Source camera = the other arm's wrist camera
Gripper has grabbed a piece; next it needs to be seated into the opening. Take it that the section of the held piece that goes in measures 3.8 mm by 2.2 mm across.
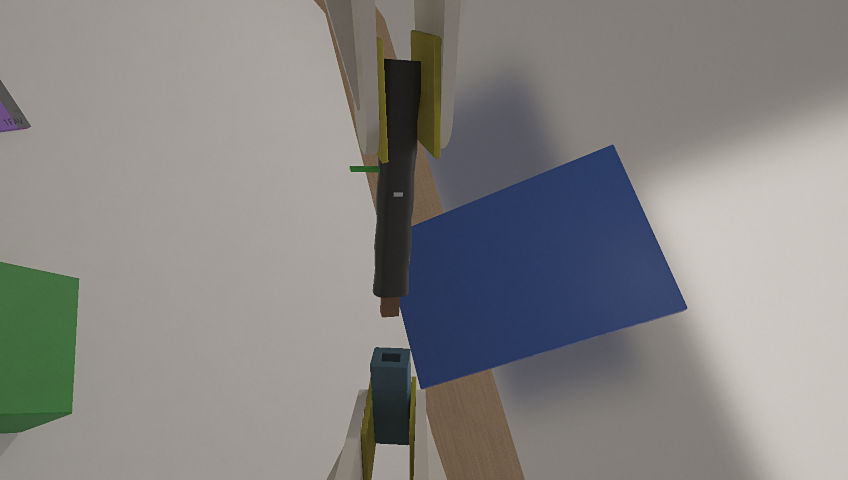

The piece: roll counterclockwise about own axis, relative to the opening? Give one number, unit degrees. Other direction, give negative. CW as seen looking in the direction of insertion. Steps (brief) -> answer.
Across its leading end, its midline runs from (380, 315) to (397, 314)
Matched to the opening, that would run from (380, 313) to (398, 315)
So it's rolled about 19° counterclockwise
=> +19
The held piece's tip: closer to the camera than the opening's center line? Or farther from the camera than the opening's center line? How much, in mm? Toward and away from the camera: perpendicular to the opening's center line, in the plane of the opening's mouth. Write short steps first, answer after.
Leading end at (389, 314), opening at (390, 357)
Gap along the axis ≈ 10.7 mm
Pushed straight in, it lands at (391, 354)
Its miss has a component of 2.9 px farther from the camera
Scale that way ≈ 2.76 px/mm
Offset = 2.9 / 2.76 = 1.1 mm
=> 1.1 mm farther
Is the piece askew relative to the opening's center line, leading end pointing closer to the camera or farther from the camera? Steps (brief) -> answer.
If it were straight, the piece would be seen about 57° from end-on
It's seen about 60° from end-on
Its rear end leans 60 - 57 = 3° farther from the camera, so its leading end points closer to the camera
=> closer
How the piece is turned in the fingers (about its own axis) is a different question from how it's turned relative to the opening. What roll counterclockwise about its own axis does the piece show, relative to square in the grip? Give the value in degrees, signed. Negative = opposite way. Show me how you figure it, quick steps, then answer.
Across its leading end, its midline runs from (380, 315) to (397, 314)
Square in the fingers, that would run from (380, 315) to (397, 314)
So it's rolled about 0°
=> 0
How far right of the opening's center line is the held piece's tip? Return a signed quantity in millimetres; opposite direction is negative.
+0.1
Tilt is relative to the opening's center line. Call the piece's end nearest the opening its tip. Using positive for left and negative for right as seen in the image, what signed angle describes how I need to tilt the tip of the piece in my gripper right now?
-5°
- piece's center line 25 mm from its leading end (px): (394, 205)
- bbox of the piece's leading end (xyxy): [379, 311, 399, 317]
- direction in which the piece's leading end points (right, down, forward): [-0.07, 0.93, 0.35]
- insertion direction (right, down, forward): [0.01, 0.91, 0.41]
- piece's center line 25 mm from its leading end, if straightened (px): (384, 208)
